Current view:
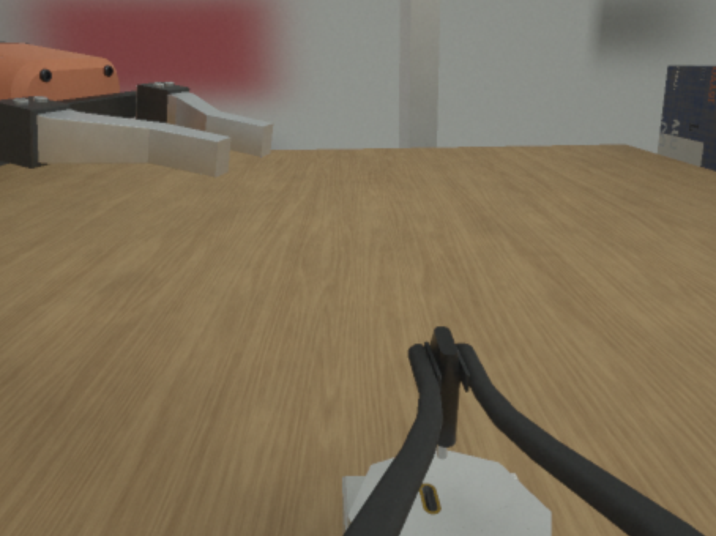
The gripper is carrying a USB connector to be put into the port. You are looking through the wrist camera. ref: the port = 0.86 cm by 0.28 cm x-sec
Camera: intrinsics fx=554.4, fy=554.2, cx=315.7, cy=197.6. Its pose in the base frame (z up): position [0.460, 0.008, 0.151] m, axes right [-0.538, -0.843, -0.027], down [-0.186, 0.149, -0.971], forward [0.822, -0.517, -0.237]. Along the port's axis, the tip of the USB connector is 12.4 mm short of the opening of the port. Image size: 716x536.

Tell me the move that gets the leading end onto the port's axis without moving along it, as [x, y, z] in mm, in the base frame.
[-1.3, 4.2, 0.0]
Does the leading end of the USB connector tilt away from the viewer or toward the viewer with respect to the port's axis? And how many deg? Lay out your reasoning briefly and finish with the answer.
Leading end at (439, 446)
30 mm back along its center line: (444, 350)
If it were straight, that would be at (442, 339)
The difference has a component of 9.7 px toward the viewer
At about 2.05 px/mm, that's 9.7 / 2.05 = 4.7 mm
Its top leans asin(4.7 / 30) = 9° that way, so its leading end points away from the viewer
Final answer: 9 degrees away
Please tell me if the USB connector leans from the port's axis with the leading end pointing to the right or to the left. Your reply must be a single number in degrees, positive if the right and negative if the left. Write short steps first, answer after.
Leading end at (439, 446)
30 mm back along its center line: (444, 350)
If it were straight, that would be at (442, 339)
The difference has a component of 2.4 px to the right
At about 4.34 px/mm, that's 2.4 / 4.34 = 0.6 mm
Its top leans asin(0.6 / 30) = 1° that way, so its leading end points to the left
Final answer: -1
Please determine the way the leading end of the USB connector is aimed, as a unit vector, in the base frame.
[0.12, -0.10, -0.99]
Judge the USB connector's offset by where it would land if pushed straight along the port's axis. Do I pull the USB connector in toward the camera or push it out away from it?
Pull it in toward the camera, 3.9 mm.
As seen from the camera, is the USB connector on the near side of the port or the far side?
far
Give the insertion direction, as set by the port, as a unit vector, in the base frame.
[0.00, 0.00, -1.00]
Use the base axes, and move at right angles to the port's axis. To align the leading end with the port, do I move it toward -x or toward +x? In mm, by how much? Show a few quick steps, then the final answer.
Move to the right ≈ -2.0 mm, along [-0.71, -0.70, 0.00]
Move away from the viewer ≈ -3.9 mm, along [0.70, -0.71, 0.00]
x: -2.0 × -0.71 + -3.9 × 0.7 = -1.3 mm
Final answer: 1.3 mm -x
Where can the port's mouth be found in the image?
(429, 498)
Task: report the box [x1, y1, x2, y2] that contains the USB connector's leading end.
[432, 434, 446, 460]
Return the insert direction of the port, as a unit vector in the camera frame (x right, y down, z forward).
[0.03, 0.97, 0.24]
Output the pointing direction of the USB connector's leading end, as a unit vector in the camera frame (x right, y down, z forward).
[0.04, 0.92, 0.39]
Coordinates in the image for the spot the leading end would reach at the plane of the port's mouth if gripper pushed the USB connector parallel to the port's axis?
(438, 488)
